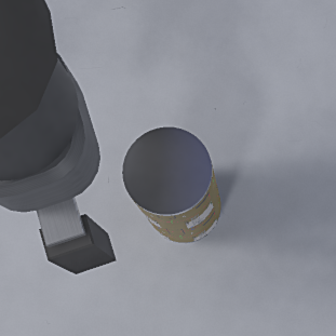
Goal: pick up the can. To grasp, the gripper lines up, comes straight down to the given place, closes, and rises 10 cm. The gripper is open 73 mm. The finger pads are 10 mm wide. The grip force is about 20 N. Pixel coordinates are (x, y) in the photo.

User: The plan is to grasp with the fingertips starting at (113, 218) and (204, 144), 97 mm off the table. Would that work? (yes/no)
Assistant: yes
